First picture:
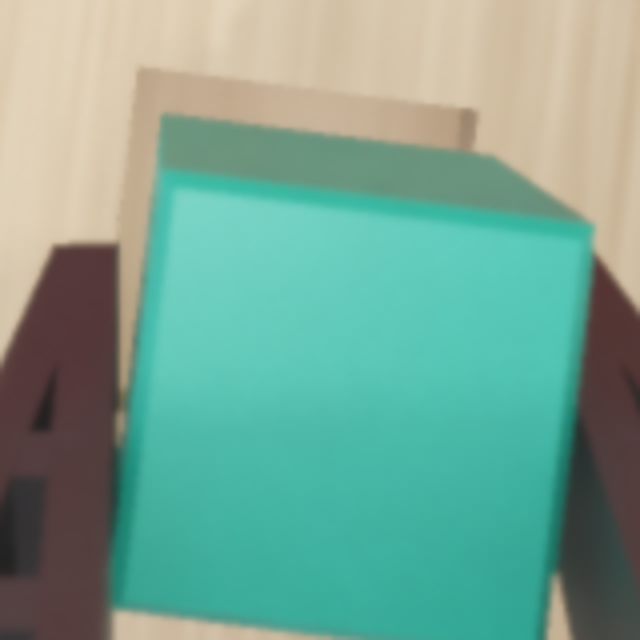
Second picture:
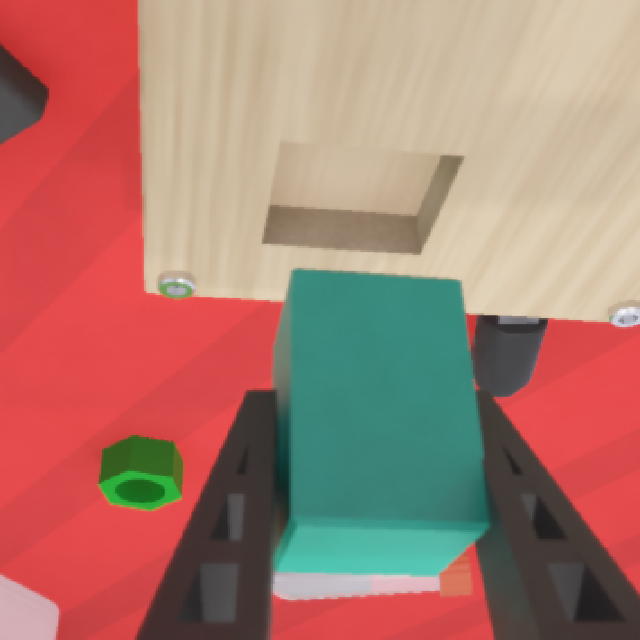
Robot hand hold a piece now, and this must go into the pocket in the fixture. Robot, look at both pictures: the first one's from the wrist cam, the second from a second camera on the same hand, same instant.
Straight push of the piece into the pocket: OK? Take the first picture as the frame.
Yes. It's lined up and straight, so guide it straight in.
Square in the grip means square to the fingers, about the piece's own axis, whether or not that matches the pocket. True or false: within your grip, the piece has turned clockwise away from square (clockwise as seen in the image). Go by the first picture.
True
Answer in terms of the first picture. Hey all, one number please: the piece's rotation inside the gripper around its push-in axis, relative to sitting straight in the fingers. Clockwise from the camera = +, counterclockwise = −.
7.3°
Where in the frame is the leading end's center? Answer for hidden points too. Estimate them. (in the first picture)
(305, 298)
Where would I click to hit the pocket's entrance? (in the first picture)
(287, 259)
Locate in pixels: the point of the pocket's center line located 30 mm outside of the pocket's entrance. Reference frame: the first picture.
(320, 346)
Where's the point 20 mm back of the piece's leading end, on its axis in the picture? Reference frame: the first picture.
(333, 367)
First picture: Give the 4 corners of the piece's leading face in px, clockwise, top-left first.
(171, 124), (478, 163), (441, 474), (132, 434)
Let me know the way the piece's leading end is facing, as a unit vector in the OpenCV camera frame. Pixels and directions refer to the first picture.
[0.00, 0.04, 1.00]
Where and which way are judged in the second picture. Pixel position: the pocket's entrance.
(356, 203)
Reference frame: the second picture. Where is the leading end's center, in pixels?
(361, 311)
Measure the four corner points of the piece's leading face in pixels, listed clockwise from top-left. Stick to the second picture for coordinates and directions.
(297, 267), (453, 278), (415, 348), (279, 340)
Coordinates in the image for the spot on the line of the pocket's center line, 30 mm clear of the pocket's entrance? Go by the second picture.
(366, 395)
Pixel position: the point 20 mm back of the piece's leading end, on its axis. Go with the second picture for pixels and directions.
(368, 456)
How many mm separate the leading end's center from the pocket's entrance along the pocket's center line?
17.6 mm
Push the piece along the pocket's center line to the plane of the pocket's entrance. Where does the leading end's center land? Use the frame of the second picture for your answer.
(355, 205)
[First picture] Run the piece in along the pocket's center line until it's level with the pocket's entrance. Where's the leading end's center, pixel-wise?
(288, 253)
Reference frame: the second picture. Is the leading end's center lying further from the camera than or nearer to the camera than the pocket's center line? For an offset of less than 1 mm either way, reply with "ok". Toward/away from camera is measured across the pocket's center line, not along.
ok
